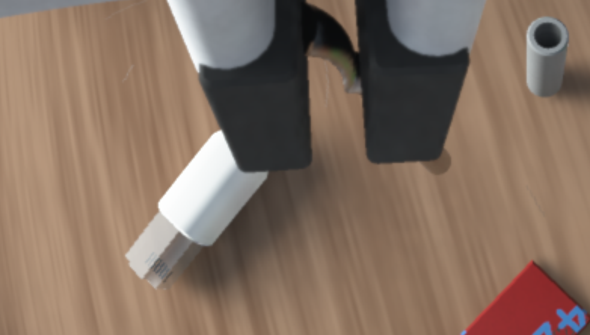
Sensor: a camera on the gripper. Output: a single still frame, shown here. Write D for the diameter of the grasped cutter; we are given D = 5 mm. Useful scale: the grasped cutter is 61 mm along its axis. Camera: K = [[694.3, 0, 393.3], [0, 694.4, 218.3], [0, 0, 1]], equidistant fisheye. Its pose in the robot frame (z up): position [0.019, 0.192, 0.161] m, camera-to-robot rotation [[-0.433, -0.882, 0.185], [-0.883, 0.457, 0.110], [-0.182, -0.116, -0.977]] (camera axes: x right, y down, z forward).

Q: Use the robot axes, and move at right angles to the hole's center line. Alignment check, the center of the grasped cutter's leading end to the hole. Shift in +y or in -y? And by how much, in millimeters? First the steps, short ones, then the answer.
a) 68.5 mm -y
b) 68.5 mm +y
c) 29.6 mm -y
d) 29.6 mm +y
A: Move right ≈ 23.3 mm, along [-0.35, -0.94, 0.00]
Move away from the camera ≈ 21.9 mm, along [0.94, -0.35, 0.00]
y: 23.3 × -0.94 + 21.9 × -0.35 = -29.6 mm
=> c
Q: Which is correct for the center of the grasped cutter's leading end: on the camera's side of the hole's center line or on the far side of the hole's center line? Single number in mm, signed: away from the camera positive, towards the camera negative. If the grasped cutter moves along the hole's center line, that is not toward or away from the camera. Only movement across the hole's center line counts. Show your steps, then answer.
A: Lower end at (438, 162), hole at (548, 35)
Gap along the axis ≈ 1.9 mm
Pushed straight in, it lands at (439, 164)
Its miss has a component of 113.7 px towards the camera
Scale that way ≈ 5.18 px/mm
Offset = 113.7 / 5.18 = 21.9 mm
=> -21.9
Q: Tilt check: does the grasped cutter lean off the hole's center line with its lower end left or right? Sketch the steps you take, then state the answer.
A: Lower end at (438, 162)
50 mm back along its center line: (344, 61)
If it were straight, that would be at (384, 74)
The difference has a component of 39.3 px left
At about 8.83 px/mm, that's 39.3 / 8.83 = 4.5 mm
Its upper end leans asin(4.5 / 50) = 5° that way, so its lower end points right
=> Right
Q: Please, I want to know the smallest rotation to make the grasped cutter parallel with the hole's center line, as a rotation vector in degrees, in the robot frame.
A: [4, -4, 0]
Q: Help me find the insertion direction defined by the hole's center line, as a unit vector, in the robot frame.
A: [0.00, 0.00, -1.00]
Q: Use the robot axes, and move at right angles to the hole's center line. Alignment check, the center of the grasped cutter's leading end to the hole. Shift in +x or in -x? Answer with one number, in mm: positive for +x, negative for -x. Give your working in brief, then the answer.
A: Move right ≈ 23.3 mm, along [-0.35, -0.94, 0.00]
Move away from the camera ≈ 21.9 mm, along [0.94, -0.35, 0.00]
x: 23.3 × -0.35 + 21.9 × 0.94 = 12.4 mm
=> 12.4
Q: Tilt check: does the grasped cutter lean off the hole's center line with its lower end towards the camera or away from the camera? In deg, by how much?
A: Towards, 3°
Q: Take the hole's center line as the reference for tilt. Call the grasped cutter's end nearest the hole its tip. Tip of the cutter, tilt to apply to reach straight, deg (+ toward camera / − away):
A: -3°
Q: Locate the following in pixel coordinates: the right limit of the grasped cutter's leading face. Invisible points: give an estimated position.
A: (449, 160)
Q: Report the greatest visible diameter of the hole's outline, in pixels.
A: 29 px
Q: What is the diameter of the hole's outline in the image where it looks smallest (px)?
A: 26 px
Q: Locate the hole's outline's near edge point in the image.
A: (550, 48)
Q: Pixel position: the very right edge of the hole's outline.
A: (562, 33)
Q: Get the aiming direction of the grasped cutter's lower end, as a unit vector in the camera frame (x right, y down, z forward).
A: [0.27, 0.15, 0.95]
